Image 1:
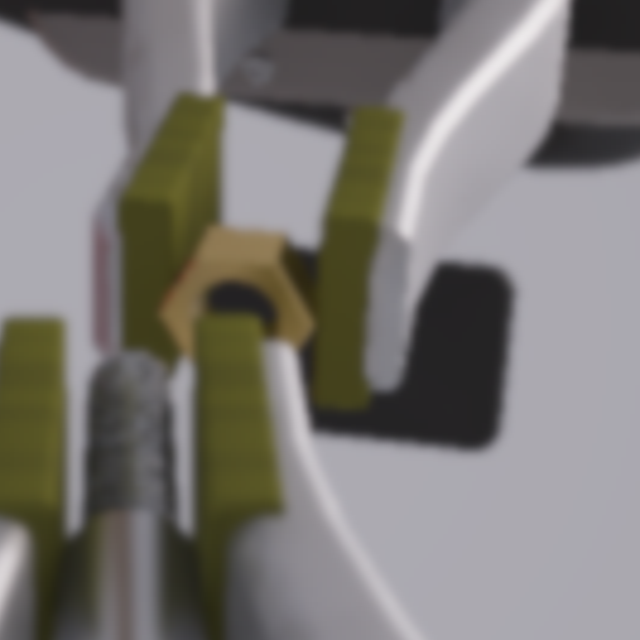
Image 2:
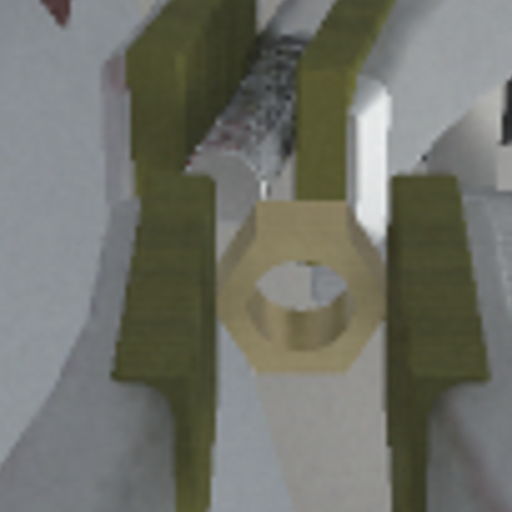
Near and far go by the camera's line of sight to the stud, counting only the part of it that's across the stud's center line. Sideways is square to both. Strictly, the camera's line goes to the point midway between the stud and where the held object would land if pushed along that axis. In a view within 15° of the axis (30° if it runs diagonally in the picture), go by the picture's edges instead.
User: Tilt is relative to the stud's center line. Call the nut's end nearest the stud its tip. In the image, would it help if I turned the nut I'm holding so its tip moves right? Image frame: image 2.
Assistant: Yes

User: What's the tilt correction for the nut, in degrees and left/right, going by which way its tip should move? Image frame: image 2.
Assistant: 12° right

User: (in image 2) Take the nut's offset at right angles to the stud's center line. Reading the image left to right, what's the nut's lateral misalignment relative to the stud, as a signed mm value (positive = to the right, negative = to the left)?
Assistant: +9.4 mm
